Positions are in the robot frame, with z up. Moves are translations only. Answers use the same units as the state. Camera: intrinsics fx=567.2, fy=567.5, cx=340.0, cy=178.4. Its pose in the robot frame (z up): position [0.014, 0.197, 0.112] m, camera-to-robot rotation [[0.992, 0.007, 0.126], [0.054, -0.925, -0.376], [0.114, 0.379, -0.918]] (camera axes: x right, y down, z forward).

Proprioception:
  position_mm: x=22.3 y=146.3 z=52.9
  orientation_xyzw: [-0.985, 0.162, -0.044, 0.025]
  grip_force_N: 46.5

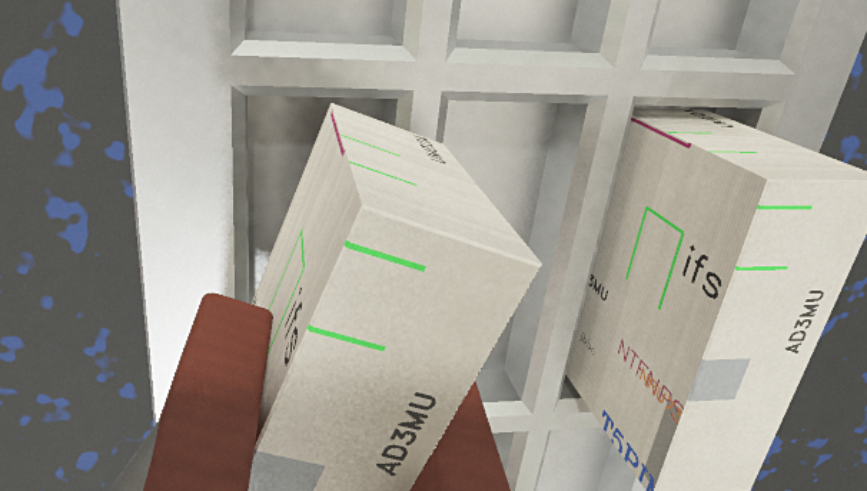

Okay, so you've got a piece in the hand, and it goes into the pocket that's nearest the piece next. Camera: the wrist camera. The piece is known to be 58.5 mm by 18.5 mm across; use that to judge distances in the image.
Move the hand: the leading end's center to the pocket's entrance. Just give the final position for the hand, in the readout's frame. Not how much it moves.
x=22.4 y=143.6 z=46.9

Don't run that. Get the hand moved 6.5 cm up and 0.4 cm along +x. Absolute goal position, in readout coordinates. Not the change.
x=26.3 y=146.3 z=117.9
